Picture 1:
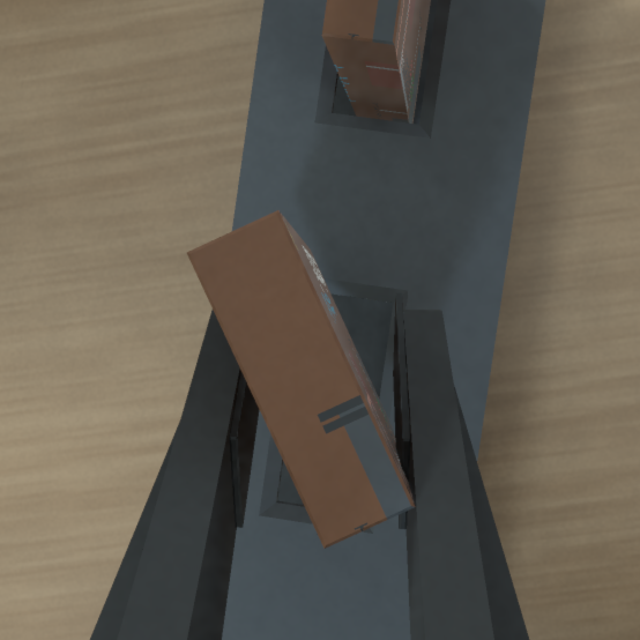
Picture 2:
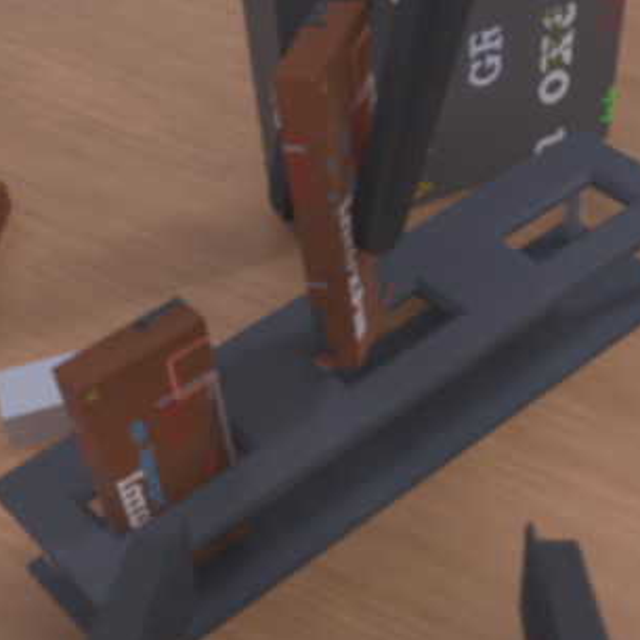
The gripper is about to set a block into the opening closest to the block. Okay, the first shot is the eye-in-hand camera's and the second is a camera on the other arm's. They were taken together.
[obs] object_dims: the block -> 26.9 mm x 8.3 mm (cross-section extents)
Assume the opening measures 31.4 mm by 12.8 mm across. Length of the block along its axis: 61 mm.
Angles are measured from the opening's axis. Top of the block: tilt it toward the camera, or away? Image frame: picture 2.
Toward

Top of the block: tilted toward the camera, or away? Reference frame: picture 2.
Away

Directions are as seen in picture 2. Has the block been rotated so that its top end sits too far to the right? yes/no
no

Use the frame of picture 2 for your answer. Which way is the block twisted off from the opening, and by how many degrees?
Counterclockwise, 33°

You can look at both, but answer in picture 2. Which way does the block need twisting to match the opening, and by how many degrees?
Clockwise, 33°

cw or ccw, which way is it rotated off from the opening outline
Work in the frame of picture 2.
ccw

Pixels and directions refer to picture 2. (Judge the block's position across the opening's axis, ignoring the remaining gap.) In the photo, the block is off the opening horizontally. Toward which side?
The left side

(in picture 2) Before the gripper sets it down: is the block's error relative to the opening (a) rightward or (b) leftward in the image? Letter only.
b

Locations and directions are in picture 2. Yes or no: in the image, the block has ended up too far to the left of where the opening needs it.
Yes

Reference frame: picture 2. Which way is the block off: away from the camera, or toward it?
toward

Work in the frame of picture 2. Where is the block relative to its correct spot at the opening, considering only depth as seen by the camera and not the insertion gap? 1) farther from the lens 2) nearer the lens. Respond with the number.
2

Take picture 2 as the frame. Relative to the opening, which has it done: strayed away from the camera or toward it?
toward

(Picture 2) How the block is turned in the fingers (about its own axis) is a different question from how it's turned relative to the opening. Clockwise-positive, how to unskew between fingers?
+25°

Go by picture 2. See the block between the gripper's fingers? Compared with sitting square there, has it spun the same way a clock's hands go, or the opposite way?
It has spun the opposite way to a clock's hands, by 25°.
